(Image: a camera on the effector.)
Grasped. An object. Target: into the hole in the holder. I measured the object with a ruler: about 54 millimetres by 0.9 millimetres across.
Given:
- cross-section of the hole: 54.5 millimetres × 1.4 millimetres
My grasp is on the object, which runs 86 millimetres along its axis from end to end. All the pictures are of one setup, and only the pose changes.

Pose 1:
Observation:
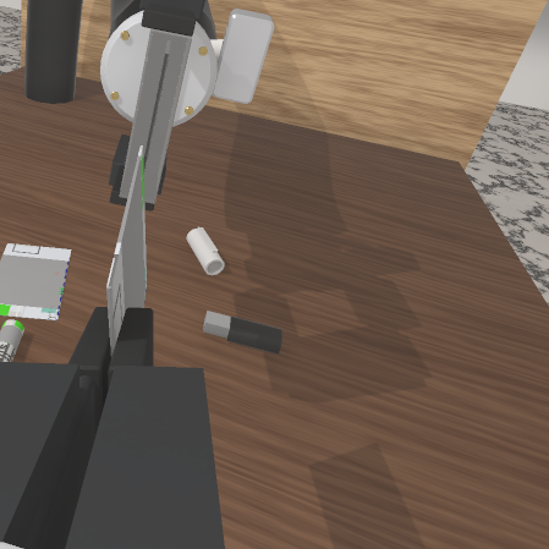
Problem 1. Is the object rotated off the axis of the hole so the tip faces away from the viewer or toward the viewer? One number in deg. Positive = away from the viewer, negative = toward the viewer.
3
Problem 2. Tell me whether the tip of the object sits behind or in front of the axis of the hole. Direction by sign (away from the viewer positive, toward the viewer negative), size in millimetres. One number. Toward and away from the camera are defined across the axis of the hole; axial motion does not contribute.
25.3
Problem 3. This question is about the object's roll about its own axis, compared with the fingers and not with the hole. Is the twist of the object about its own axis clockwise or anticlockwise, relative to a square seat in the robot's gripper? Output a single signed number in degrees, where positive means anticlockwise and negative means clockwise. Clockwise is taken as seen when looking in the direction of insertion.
0
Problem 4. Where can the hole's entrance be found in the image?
(152, 124)
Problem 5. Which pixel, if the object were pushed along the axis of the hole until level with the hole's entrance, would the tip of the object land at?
(148, 183)

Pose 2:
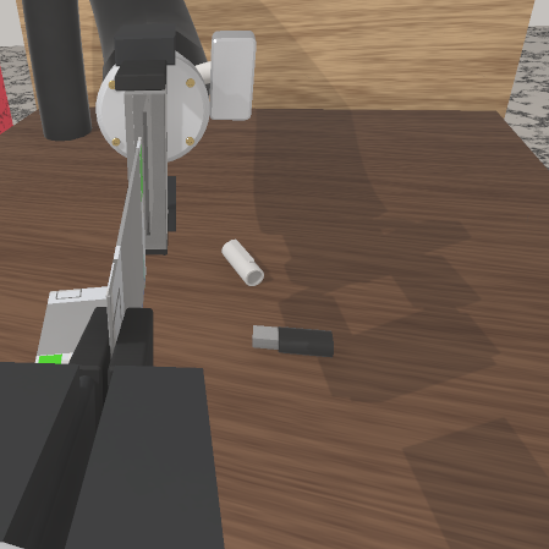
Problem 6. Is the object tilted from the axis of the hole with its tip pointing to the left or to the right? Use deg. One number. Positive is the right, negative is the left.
0
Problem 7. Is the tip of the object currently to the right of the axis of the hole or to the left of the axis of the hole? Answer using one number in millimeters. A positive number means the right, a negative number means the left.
0.0
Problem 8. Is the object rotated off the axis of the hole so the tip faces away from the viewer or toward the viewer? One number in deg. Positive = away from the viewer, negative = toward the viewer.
0
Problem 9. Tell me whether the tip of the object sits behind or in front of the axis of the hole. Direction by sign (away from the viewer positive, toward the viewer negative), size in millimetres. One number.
0.0
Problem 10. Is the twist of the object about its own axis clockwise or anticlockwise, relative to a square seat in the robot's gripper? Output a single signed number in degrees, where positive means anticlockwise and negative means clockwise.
0
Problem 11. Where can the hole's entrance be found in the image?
(146, 177)
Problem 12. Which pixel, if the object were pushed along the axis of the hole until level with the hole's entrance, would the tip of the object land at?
(146, 177)

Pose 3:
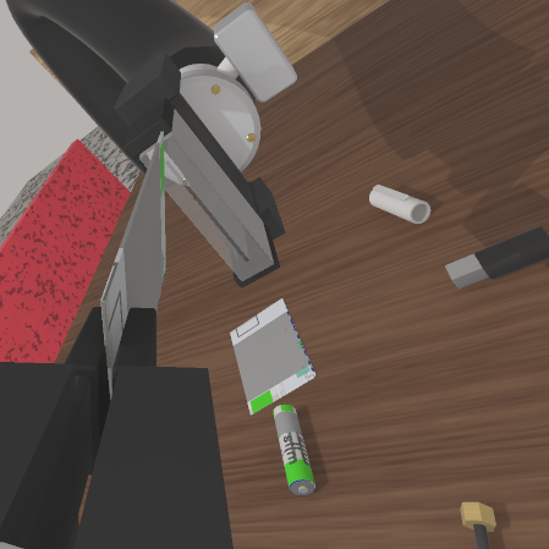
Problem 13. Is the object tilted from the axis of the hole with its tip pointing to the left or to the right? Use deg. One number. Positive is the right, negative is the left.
4
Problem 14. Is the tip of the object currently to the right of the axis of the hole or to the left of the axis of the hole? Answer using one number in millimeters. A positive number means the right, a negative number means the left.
-16.7
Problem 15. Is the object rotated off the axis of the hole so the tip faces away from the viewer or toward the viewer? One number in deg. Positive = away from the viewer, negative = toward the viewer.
-1
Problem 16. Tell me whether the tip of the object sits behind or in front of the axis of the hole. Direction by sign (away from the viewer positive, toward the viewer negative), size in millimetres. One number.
-13.0
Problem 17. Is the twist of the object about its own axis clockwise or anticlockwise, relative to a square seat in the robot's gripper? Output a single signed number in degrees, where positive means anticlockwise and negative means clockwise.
0
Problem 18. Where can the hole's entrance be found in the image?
(209, 213)
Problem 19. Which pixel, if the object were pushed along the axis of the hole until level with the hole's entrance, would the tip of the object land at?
(165, 182)
